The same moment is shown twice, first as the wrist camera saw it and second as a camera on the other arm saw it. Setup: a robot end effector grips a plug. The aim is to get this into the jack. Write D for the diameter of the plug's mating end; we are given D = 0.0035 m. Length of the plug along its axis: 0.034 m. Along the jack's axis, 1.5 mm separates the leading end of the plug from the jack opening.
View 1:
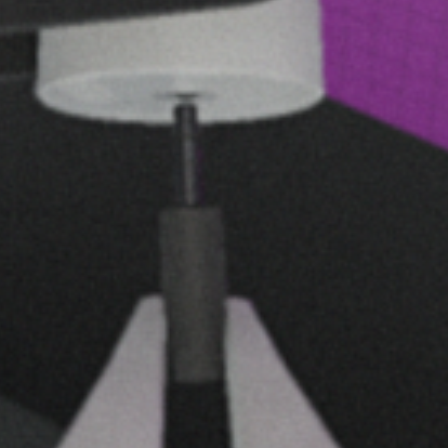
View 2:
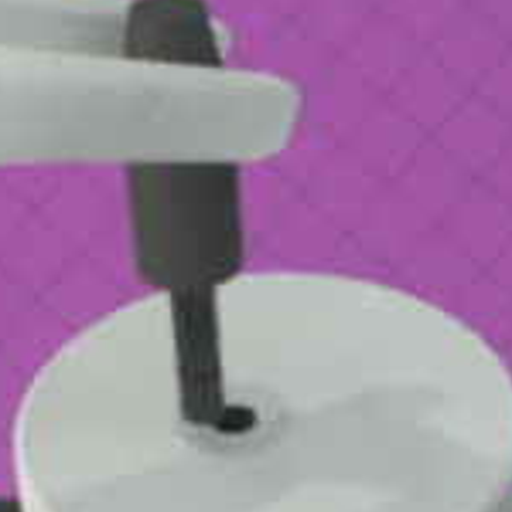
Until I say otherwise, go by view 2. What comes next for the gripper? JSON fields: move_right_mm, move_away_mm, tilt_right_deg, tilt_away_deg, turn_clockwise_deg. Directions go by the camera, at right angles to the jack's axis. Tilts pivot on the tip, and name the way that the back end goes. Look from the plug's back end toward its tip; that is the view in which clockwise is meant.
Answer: {"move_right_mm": 2.3, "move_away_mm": 1.3, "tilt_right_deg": 1, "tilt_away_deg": -3, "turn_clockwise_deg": 0}
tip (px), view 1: (185, 103)
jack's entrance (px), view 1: (185, 96)
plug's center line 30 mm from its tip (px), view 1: (196, 340)
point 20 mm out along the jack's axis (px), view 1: (185, 247)
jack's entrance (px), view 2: (233, 419)
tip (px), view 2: (203, 416)
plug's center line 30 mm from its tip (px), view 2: (172, 66)
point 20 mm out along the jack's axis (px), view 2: (222, 205)
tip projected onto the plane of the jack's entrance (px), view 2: (204, 431)
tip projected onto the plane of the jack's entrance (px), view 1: (185, 92)
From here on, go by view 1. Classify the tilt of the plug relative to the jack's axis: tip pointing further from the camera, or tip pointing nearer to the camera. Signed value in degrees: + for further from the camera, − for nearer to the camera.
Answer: -0.1
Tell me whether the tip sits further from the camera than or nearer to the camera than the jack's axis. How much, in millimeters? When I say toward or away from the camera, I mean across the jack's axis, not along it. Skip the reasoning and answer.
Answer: nearer, 2.6 mm
